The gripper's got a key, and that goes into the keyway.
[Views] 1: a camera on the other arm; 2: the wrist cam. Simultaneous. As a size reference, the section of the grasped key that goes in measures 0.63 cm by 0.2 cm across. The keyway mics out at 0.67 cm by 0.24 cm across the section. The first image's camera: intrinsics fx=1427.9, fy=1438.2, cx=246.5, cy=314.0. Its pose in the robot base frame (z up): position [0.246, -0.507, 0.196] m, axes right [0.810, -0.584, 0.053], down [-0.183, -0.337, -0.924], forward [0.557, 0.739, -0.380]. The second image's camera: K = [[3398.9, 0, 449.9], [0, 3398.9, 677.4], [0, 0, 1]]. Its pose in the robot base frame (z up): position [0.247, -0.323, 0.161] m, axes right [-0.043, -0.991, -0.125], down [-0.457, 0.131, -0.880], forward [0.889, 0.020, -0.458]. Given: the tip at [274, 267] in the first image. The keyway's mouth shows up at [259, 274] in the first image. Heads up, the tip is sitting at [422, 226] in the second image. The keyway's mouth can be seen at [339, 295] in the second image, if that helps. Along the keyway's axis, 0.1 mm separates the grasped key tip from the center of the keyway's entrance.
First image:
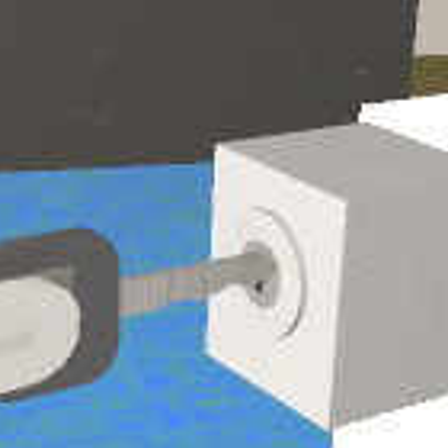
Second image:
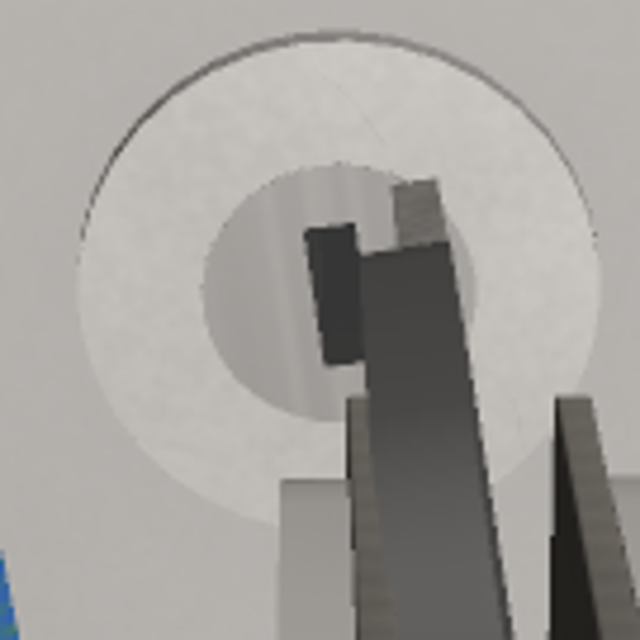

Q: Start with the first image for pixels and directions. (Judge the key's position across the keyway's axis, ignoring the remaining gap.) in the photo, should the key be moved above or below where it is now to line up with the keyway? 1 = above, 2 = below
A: 2

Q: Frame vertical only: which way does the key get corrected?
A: Toward the bottom

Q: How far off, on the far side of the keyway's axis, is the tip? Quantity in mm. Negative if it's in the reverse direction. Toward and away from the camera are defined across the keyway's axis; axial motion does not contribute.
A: -4.9

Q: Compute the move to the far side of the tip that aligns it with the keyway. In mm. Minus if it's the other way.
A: 4.9

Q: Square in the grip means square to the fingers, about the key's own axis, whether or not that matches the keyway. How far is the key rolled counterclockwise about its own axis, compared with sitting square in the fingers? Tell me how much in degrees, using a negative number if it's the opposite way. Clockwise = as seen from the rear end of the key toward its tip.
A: 9.1
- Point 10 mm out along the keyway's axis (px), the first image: [213, 284]
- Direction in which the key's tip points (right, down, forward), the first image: [0.81, -0.18, 0.56]
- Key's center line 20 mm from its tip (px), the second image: [441, 398]
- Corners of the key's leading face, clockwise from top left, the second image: [397, 209], [442, 202], [448, 242], [403, 249]
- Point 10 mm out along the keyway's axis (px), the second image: [342, 379]
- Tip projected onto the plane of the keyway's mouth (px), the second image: [422, 225]
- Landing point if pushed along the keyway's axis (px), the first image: [274, 267]
